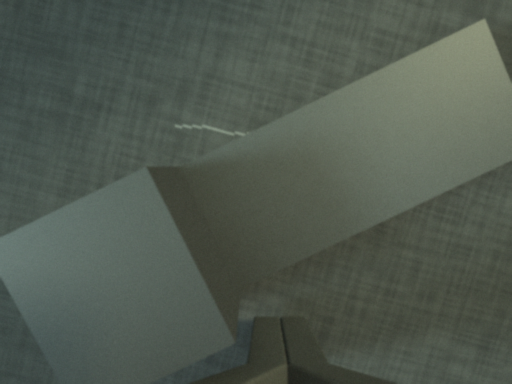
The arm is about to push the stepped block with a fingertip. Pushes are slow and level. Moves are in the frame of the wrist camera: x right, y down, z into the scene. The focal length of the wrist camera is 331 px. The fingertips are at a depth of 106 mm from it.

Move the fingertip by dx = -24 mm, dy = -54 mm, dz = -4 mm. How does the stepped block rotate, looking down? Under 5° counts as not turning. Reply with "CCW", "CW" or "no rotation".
CW

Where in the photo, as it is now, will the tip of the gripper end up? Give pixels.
[201, 178]

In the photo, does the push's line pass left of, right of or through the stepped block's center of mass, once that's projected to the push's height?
Left of it
